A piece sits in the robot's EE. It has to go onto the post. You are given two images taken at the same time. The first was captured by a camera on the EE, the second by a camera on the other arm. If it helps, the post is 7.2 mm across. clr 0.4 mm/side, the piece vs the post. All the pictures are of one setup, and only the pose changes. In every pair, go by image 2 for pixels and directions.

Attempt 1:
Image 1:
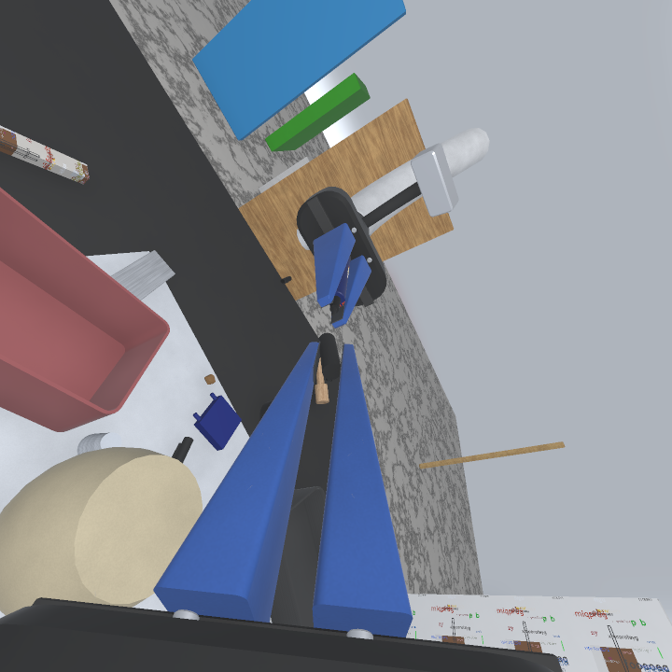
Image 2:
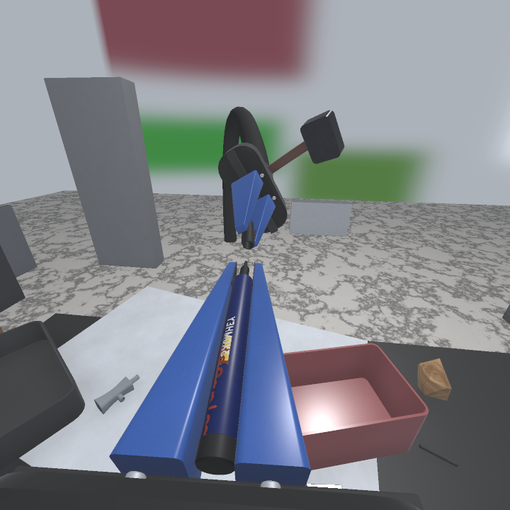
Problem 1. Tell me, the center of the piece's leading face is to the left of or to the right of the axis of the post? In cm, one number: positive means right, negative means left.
0.0
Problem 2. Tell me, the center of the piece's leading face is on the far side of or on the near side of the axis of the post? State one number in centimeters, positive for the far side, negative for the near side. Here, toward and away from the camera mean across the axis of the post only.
0.2
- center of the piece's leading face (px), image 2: x=248, y=245
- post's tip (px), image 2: x=246, y=261
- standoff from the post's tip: 2.9 cm

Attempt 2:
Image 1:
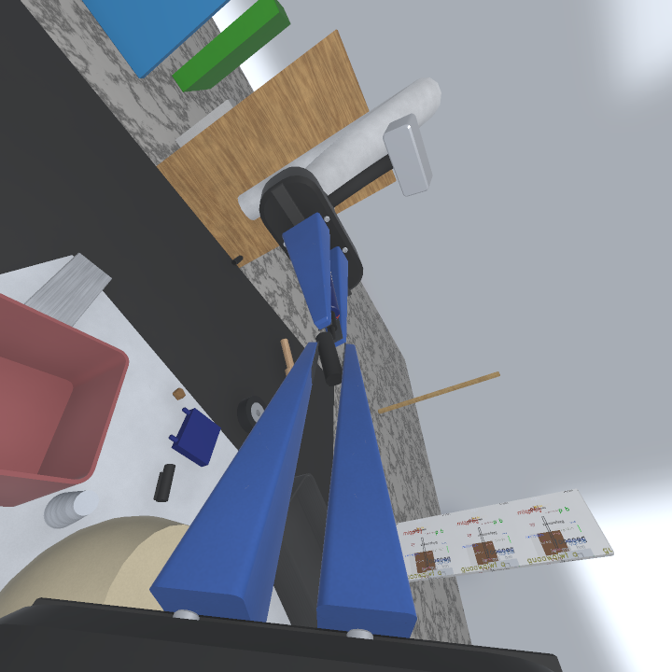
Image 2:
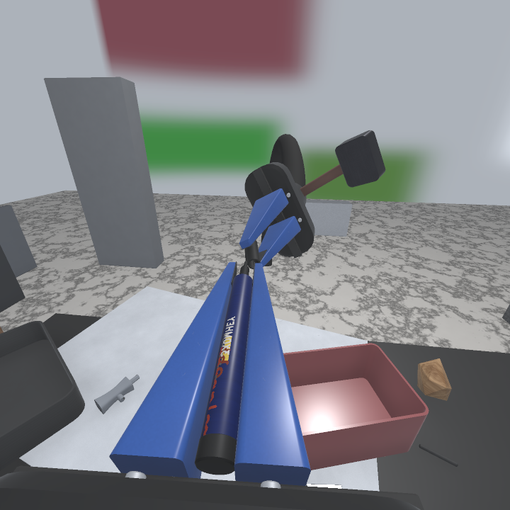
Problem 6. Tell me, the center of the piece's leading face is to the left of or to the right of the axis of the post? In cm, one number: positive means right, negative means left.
0.6
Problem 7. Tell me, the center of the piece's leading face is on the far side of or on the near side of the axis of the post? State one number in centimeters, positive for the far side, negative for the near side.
0.3
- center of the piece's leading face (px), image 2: x=254, y=264
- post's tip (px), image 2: x=246, y=261
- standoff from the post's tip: 0.3 cm
